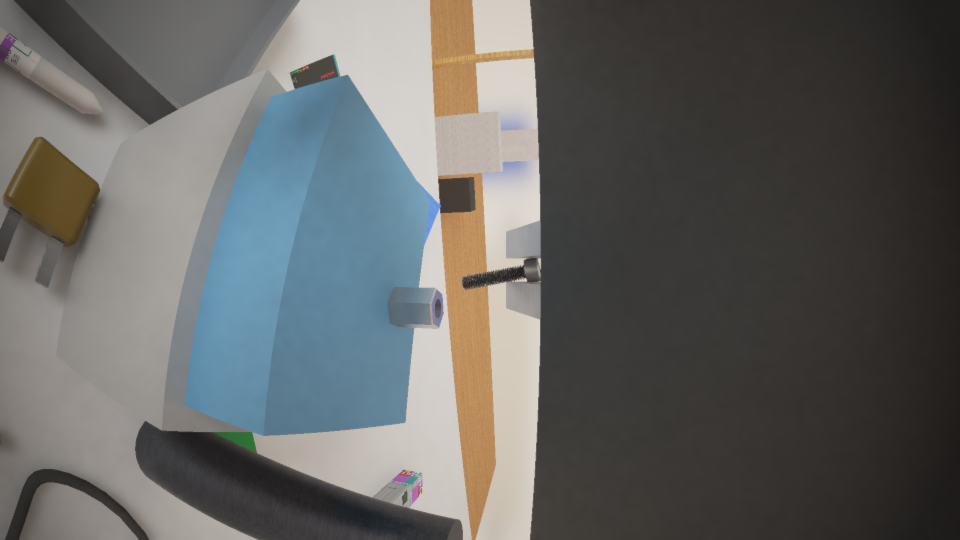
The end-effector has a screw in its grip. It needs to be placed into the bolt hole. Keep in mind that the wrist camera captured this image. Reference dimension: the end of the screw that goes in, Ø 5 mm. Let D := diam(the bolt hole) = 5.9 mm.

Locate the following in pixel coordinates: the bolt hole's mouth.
(437, 308)

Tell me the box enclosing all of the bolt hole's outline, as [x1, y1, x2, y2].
[434, 298, 441, 318]

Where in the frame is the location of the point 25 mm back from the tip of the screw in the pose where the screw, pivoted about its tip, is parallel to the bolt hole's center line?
(539, 283)

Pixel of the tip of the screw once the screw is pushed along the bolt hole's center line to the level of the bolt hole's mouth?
(451, 283)

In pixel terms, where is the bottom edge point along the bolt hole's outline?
(437, 318)

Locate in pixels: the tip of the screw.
(463, 283)

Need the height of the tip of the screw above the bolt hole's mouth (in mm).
4.0 mm

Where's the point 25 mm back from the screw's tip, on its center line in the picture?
(538, 269)

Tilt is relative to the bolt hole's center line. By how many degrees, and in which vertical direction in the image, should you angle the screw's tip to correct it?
11° up

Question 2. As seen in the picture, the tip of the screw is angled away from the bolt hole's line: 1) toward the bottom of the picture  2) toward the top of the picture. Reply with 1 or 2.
1

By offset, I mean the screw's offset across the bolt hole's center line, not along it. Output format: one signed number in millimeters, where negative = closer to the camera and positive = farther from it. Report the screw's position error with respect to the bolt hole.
14.1

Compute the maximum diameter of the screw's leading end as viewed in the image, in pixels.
15 px

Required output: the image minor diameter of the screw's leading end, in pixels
4 px
